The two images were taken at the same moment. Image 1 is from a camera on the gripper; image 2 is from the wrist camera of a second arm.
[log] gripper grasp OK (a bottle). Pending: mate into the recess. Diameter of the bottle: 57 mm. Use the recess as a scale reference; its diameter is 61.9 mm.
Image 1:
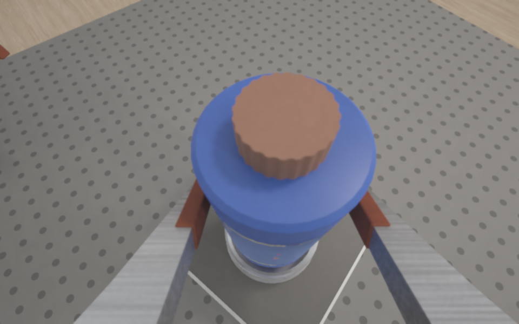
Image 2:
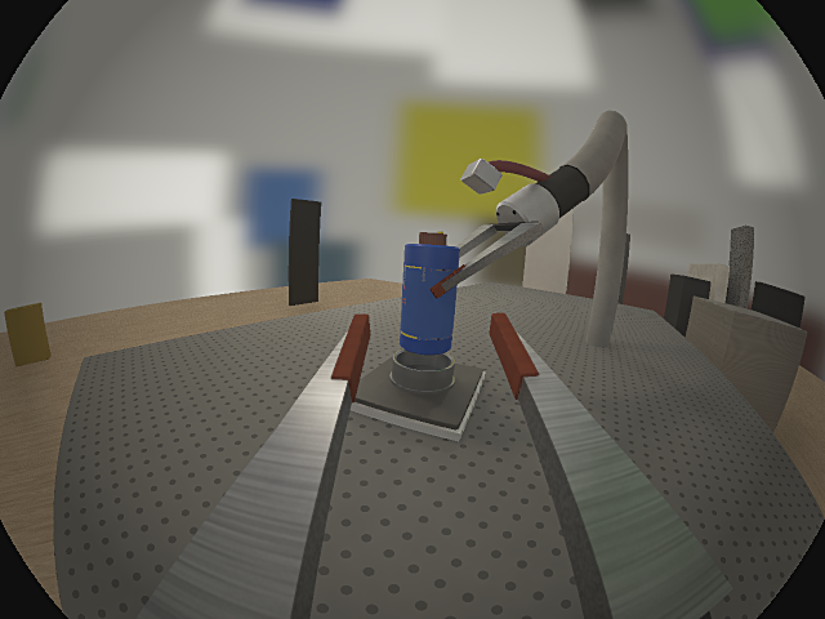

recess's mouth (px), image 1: (271, 226)
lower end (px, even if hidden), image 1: (271, 222)
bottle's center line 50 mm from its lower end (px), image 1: (274, 199)
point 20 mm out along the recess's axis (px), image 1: (272, 220)
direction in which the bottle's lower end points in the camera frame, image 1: [0.01, 0.45, 0.89]
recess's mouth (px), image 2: (423, 357)
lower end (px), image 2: (425, 346)
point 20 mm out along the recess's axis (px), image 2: (425, 340)
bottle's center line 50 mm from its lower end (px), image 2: (428, 301)
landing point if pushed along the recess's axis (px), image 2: (424, 358)
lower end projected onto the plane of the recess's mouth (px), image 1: (271, 227)
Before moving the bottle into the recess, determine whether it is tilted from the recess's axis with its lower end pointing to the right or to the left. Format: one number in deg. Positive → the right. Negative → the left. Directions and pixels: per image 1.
0
